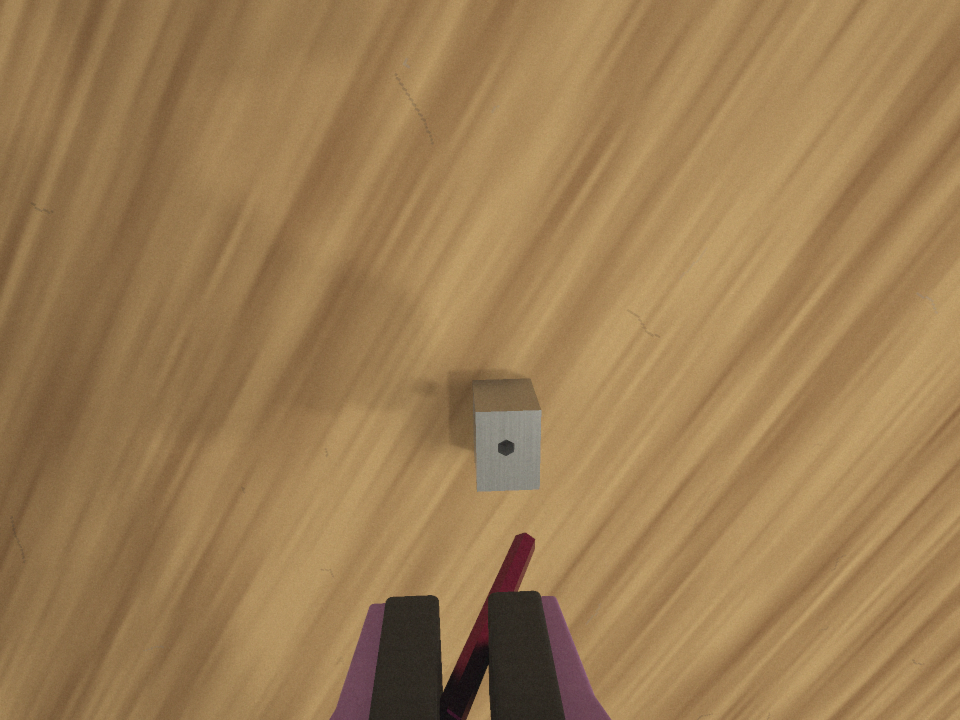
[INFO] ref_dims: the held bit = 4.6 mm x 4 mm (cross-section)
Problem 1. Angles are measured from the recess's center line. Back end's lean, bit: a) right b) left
b
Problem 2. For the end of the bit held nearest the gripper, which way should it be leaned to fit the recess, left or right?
right
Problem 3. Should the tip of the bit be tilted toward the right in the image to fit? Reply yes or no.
no
